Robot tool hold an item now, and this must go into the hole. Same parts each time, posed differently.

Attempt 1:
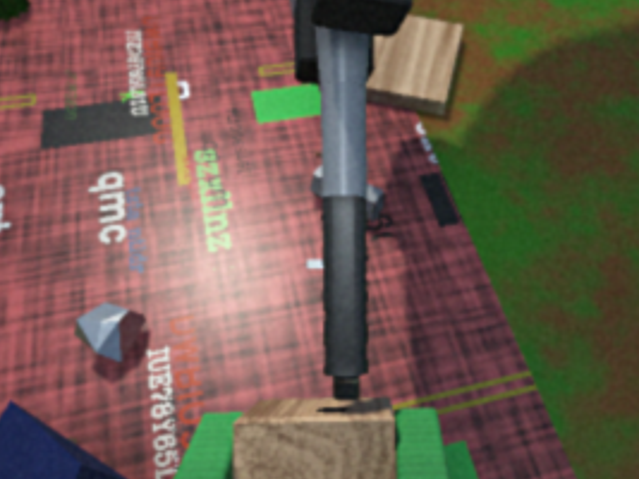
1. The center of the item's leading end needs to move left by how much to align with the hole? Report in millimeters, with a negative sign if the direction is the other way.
3
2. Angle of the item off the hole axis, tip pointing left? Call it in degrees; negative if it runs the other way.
0
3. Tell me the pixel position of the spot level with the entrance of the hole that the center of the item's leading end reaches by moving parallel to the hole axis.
(347, 412)
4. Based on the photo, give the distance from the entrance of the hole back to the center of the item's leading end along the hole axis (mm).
3

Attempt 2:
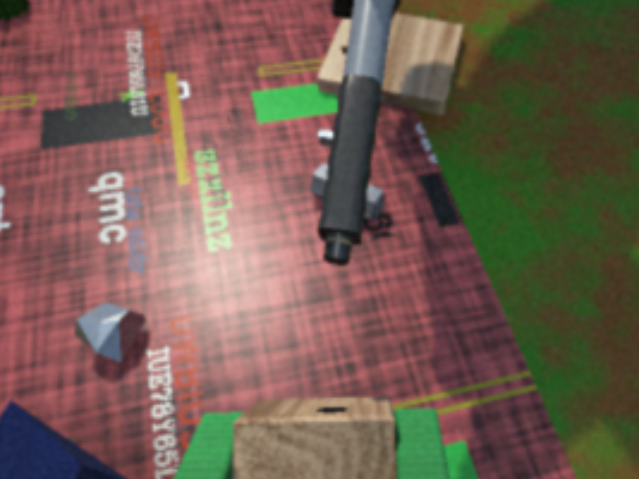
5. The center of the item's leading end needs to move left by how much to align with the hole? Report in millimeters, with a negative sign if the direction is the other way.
1
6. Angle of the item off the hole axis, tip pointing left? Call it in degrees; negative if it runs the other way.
9
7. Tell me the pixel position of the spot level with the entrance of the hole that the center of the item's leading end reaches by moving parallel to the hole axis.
(338, 410)
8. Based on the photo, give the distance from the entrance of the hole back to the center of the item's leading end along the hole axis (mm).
29

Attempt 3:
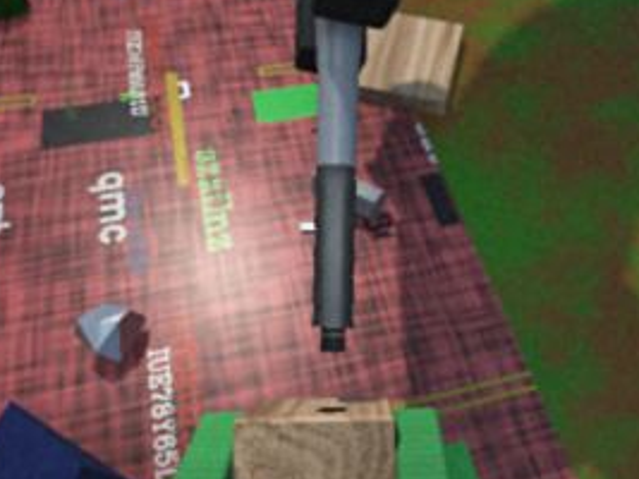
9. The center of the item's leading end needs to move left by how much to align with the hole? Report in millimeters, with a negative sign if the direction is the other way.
0
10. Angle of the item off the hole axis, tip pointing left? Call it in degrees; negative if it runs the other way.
2
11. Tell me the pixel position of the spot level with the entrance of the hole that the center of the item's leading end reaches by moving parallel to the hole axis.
(333, 405)
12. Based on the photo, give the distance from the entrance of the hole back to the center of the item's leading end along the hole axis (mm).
11

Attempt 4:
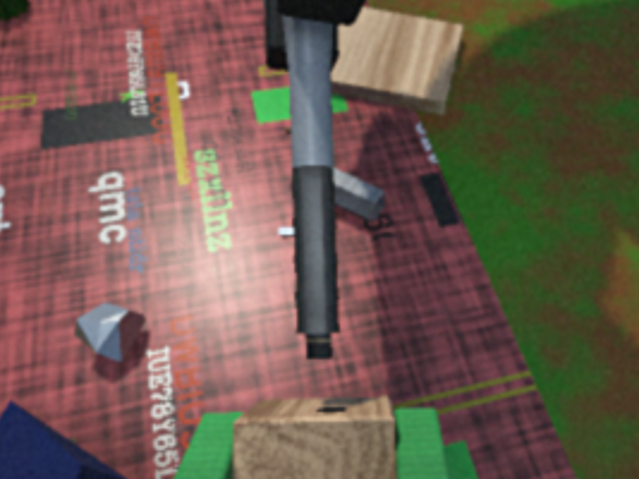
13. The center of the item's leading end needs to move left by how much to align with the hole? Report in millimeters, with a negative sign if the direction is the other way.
-2
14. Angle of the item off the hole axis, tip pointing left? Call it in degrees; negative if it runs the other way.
-1
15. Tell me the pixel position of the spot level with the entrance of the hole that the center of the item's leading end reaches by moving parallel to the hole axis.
(320, 407)
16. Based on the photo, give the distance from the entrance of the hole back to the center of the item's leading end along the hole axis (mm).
10

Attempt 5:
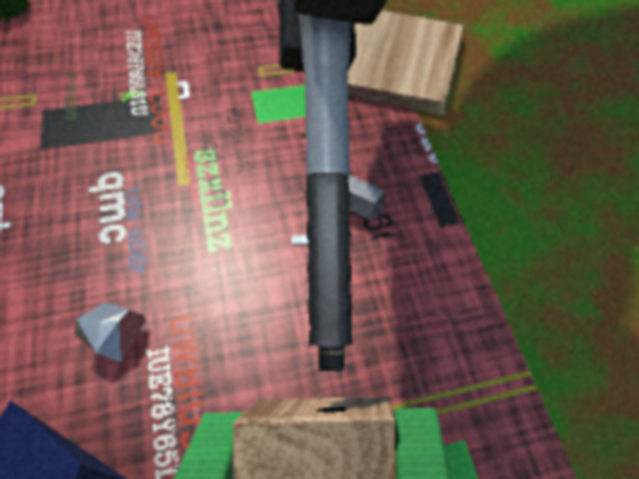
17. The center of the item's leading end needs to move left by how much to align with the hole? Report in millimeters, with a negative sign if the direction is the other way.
0
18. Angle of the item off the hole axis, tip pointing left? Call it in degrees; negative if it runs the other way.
0
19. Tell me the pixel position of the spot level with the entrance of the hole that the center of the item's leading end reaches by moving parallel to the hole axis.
(332, 409)
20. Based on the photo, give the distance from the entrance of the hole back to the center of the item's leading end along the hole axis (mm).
8

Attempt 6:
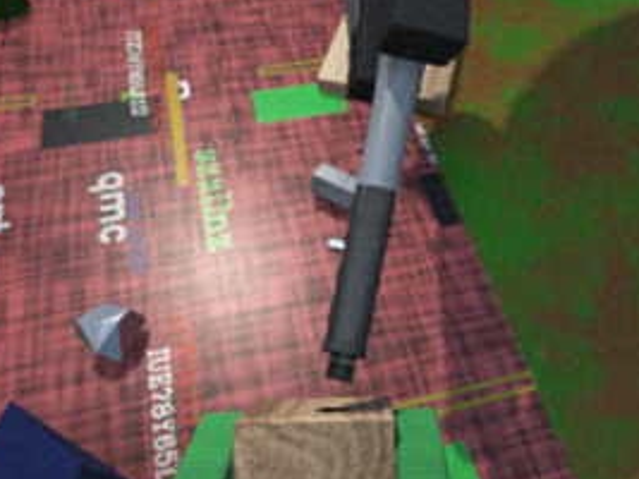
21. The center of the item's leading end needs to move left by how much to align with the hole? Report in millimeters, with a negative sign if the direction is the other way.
1
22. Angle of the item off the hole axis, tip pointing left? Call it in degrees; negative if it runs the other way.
13
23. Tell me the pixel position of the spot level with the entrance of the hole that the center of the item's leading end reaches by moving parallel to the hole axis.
(338, 413)
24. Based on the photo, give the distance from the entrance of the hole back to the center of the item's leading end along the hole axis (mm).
6

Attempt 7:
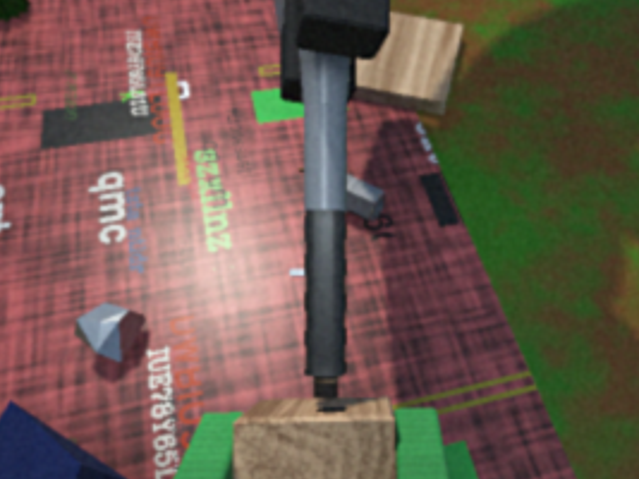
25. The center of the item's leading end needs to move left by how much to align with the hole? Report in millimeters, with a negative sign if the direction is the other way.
-1
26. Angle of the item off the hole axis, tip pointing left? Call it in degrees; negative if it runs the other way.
1
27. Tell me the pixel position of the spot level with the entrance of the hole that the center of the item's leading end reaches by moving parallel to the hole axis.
(326, 405)
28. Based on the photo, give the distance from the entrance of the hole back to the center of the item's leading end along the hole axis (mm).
2
